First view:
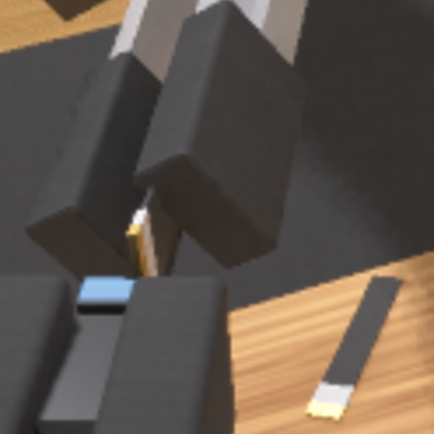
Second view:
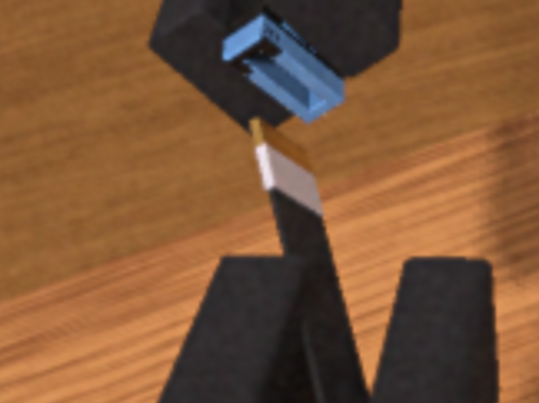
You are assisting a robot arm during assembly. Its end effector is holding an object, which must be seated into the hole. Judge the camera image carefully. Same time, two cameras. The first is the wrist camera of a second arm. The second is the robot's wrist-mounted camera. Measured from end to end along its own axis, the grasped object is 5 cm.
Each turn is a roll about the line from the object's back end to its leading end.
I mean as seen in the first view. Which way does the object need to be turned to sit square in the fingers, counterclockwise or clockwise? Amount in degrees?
22 degrees counterclockwise
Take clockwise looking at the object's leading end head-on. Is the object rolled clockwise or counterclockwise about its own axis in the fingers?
Clockwise
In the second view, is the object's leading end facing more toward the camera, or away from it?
Away
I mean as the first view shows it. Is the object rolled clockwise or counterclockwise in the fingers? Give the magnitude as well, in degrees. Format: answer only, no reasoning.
22 degrees clockwise
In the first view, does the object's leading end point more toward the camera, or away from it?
Toward
